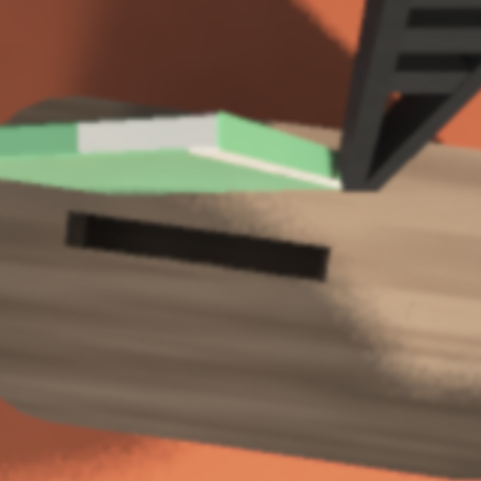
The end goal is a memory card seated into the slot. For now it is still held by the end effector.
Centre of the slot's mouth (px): (196, 246)
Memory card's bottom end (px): (235, 178)
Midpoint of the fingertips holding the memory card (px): (153, 172)
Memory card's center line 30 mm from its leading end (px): (64, 143)

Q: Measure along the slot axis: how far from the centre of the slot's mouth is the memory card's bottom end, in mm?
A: Unclear from nearly end-on: roughly 0 to 12 mm. A look from the side would settle it.
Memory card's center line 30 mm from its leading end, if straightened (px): (224, 153)
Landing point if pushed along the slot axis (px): (236, 181)

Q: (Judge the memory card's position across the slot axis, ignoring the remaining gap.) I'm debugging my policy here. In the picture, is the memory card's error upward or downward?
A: Upward

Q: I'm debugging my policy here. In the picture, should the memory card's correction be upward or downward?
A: Downward

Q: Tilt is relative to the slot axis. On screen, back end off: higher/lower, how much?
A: Higher, 2°

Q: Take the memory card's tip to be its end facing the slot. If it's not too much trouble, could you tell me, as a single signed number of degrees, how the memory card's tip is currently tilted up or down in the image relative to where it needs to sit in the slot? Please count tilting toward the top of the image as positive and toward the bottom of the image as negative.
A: -2°

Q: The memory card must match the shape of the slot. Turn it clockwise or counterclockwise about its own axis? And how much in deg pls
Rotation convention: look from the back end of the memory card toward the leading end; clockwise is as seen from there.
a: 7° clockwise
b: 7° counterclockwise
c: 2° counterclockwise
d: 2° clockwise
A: a

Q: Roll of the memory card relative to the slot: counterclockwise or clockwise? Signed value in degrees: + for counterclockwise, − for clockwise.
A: +7
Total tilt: 21°
